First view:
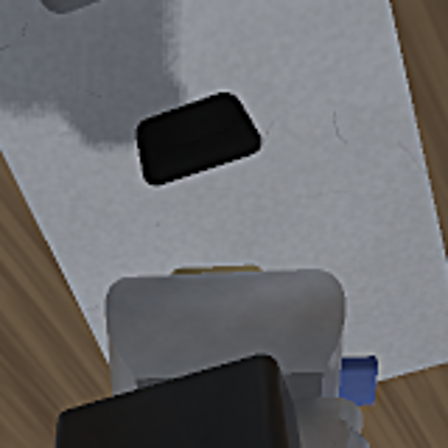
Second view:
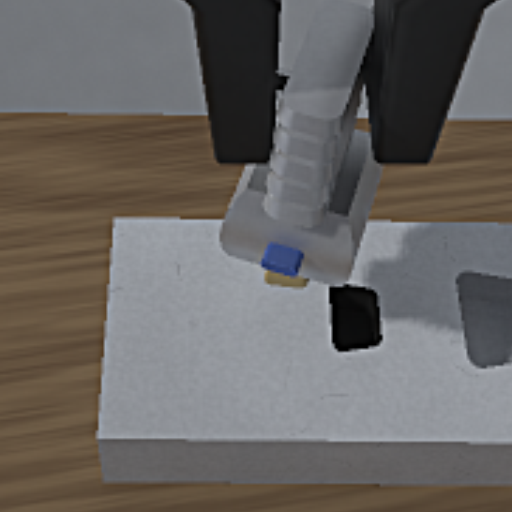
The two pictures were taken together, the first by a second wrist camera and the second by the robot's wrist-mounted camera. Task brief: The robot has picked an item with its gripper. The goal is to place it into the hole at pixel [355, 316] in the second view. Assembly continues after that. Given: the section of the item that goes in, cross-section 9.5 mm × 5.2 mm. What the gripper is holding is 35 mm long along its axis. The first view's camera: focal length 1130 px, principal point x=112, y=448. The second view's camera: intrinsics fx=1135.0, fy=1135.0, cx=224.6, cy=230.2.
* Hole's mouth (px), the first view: x=194, y=138
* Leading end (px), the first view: x=216, y=291
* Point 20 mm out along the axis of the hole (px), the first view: x=207, y=273
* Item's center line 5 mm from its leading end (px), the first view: x=219, y=326
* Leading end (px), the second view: x=293, y=260
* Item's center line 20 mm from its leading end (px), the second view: x=313, y=153
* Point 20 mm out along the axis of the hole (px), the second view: x=374, y=221
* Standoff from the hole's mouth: 10 mm
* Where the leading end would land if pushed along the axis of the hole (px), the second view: x=288, y=306
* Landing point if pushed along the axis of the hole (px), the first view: x=209, y=226

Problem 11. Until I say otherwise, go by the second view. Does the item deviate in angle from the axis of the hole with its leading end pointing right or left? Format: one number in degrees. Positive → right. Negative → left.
-2

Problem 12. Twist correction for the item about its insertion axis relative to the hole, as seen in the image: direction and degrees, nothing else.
counterclockwise 18°

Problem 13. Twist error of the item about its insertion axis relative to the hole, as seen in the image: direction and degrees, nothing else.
clockwise 18°
